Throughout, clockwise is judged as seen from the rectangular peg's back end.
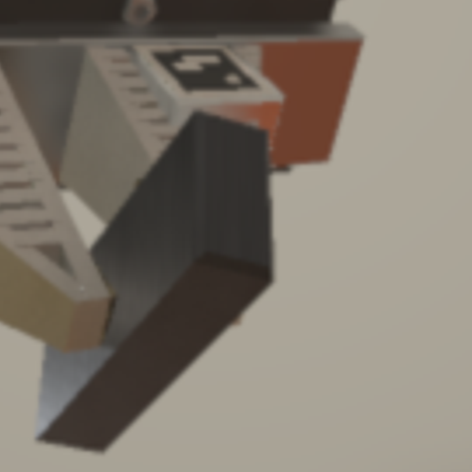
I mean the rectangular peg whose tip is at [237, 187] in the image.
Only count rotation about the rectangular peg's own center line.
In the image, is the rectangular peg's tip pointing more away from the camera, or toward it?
Toward
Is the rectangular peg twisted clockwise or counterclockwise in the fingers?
Counterclockwise
